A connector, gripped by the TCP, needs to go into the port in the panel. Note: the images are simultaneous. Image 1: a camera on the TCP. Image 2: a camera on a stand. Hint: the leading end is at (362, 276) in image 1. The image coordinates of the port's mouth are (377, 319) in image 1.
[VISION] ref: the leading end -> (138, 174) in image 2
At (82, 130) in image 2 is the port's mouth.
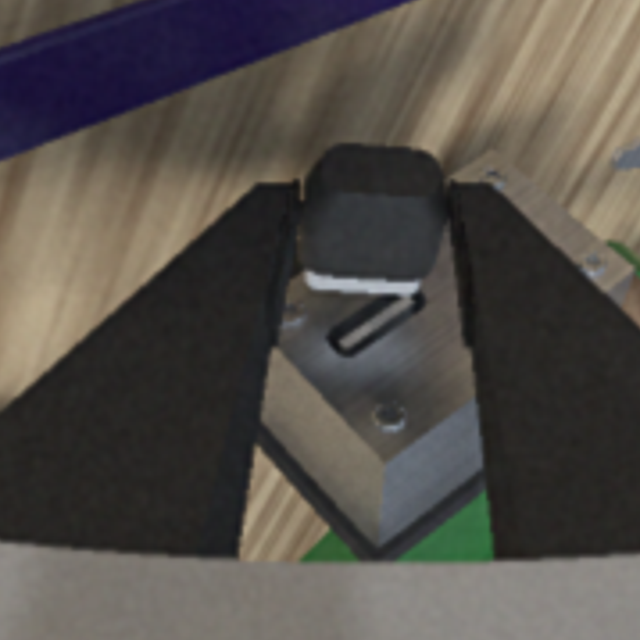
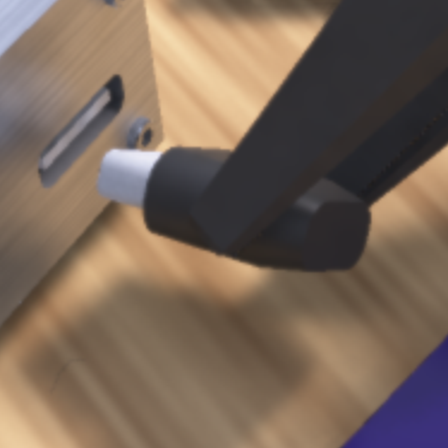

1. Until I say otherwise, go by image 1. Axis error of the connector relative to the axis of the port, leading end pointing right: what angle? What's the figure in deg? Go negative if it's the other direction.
-4
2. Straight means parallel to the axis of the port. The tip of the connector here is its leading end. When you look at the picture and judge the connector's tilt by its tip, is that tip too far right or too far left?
The tip is too far left.
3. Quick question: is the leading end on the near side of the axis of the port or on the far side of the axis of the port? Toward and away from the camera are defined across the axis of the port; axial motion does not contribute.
Far side
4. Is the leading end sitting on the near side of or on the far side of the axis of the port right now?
Far side
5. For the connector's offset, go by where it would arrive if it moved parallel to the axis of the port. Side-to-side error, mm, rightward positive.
-2.8 mm
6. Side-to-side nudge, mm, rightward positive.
2.8 mm
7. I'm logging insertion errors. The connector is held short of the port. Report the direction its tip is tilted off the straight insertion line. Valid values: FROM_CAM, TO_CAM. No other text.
FROM_CAM
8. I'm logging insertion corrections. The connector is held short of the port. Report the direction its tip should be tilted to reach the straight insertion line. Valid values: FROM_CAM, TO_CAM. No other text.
TO_CAM
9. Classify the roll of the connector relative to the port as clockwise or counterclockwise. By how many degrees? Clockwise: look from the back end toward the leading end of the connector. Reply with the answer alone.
41 degrees clockwise
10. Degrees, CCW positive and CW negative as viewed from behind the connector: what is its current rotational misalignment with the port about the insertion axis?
-41°
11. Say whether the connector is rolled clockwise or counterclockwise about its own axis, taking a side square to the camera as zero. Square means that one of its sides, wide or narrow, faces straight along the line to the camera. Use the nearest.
Counterclockwise
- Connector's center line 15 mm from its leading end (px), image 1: (371, 224)
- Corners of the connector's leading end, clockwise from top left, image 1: (306, 256), (418, 264), (418, 296), (304, 288)
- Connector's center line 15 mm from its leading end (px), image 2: (241, 206)
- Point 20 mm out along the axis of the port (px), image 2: (222, 182)
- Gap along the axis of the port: 7.6 mm
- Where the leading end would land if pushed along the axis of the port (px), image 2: (87, 154)
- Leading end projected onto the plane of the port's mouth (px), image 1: (360, 302)
